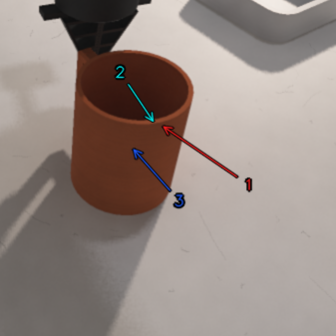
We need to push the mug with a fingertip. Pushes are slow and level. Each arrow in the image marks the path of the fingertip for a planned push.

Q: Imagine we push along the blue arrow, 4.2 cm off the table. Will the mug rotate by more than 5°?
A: No.
